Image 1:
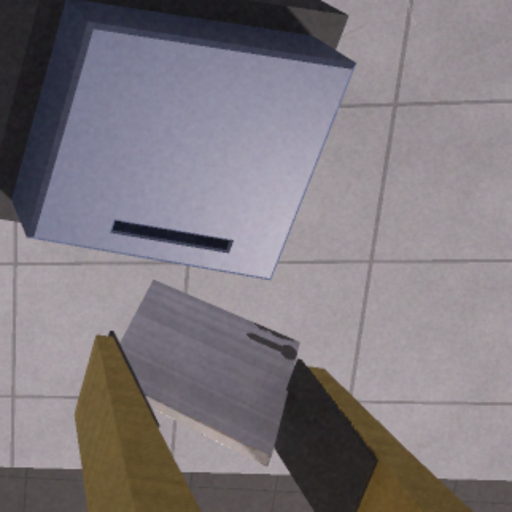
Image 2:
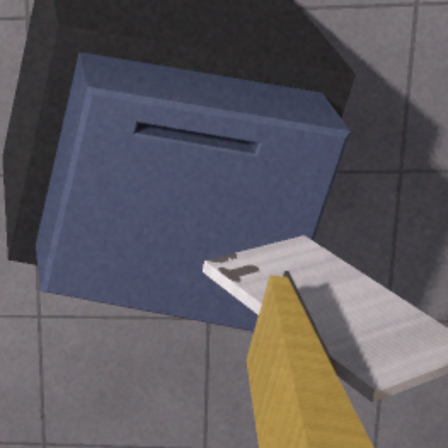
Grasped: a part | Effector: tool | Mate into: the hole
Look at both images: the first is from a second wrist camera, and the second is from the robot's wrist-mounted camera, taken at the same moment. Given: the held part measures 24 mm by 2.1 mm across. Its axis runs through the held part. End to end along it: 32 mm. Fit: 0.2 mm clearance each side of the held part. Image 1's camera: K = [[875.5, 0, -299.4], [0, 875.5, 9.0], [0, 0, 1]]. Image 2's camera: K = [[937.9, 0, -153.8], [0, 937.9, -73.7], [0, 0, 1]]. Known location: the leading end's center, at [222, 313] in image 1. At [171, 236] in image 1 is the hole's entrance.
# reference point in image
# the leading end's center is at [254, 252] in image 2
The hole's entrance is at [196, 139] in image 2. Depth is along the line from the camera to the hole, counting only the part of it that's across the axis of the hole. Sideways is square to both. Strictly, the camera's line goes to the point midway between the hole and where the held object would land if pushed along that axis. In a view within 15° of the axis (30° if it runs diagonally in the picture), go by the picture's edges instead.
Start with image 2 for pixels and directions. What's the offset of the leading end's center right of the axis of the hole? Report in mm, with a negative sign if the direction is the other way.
1.2
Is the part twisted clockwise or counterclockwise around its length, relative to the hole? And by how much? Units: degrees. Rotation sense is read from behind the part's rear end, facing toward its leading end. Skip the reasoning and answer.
2 deg counterclockwise
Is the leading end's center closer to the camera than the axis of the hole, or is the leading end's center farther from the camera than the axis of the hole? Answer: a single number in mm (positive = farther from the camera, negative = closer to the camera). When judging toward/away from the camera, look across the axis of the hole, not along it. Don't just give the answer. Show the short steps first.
Image 2: leading end at [254, 252], hole at [196, 139]
Image 1: leading end at [222, 313], hole at [171, 236]
Let g be the gap along the axis, d the offset away from image 2's camera, and s the offset to the right in image 2
s ≈ 1.2 mm
In image 2 it looks 20.8 mm out along the axis: 0.53 g + 0.84 d = 20.8
In image 1 it looks 15.1 mm out along the axis: 0.6 g - 0.79 d - 0.15 s = 15.1
Solving: g = 31.7 mm, d = 4.7 mm
Answer: 4.7
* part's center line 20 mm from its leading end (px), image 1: [198, 375]
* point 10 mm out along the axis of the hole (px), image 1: [189, 262]
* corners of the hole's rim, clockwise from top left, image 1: [115, 221], [231, 241], [227, 251], [112, 231]
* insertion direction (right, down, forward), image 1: [0.13, -0.31, 0.94]
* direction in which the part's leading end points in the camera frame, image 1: [0.63, -0.26, 0.73]
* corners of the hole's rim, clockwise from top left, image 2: [138, 123], [258, 144], [255, 154], [135, 134]
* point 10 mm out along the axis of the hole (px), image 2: [208, 165]
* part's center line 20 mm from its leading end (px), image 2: [356, 324]
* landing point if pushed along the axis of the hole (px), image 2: [210, 155]
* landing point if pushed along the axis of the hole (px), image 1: [158, 221]
